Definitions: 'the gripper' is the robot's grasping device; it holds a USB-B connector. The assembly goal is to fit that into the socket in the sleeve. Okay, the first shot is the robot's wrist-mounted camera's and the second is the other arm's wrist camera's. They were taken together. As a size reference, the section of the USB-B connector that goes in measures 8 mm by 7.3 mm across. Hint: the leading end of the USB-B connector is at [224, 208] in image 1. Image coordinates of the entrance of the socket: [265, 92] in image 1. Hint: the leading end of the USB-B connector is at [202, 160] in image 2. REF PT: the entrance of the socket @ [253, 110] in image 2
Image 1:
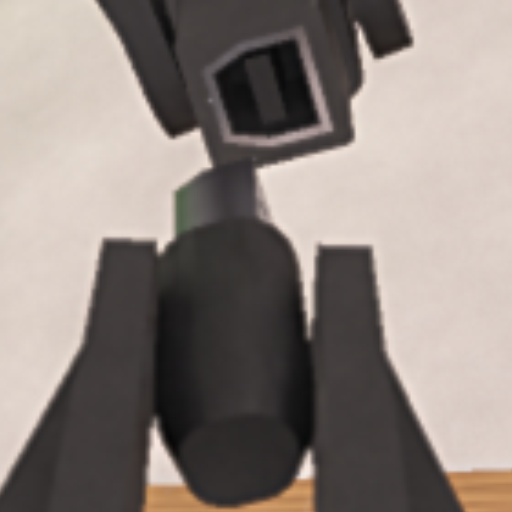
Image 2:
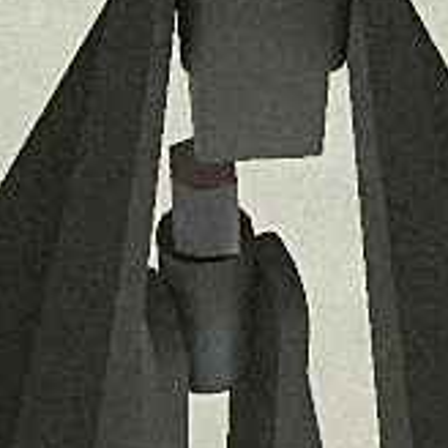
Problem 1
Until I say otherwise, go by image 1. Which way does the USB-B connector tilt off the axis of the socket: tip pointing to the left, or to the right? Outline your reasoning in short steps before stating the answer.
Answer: Tip at [224, 208]
30 mm back along its center line: [235, 391]
If it were straight, that would be at [221, 395]
The difference has a component of 14.0 px to the right
At about 14.02 px/mm, that's 14.0 / 14.02 = 1.0 mm
Its tail end leans asin(1.0 / 30) = 2° that way, so its tip points to the left
=> Left

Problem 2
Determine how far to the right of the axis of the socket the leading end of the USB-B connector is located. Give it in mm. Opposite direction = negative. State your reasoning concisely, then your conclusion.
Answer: Tip at [224, 208], socket at [265, 92]
Gap along the axis ≈ 11.9 mm
Pushed straight in, it lands at [224, 149]
Its miss has a component of 41.1 px to the left
Scale that way ≈ 11.28 px/mm
Offset = 41.1 / 11.28 = 3.6 mm
=> -3.6

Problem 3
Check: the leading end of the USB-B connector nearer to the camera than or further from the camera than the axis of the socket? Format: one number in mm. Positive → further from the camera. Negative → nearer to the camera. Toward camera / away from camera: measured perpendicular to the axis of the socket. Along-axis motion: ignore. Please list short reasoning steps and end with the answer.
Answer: Image 1: tip at [224, 208], socket at [265, 92]
Image 2: tip at [202, 160], socket at [253, 110]
Let g be the gap along the axis, d the offset away from image 1's camera, and s the offset to the right in image 1
s ≈ -3.6 mm
In image 1 it looks 9.6 mm out along the axis: 0.39 g + 0.92 d + 0.02 s = 9.6
In image 2 it looks 5.8 mm out along the axis: 0.7 g - 0.66 d - 0.28 s = 5.8
Solving: g = 12.0 mm, d = 5.4 mm
=> 5.4

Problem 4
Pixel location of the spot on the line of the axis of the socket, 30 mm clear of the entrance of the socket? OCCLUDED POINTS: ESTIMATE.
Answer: [270, 250]

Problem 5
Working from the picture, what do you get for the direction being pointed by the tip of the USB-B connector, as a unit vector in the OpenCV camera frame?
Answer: [-0.02, -0.47, 0.88]

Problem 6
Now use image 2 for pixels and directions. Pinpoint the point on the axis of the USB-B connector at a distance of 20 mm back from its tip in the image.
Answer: [206, 274]

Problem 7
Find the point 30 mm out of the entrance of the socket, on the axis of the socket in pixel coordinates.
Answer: [245, 291]

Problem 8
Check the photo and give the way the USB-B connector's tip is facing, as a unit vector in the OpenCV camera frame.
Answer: [-0.01, -0.78, -0.63]

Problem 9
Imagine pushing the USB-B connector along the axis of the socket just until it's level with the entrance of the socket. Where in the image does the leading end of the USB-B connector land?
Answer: [203, 84]

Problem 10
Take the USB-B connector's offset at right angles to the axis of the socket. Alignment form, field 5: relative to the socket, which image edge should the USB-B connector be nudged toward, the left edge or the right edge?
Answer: Right edge
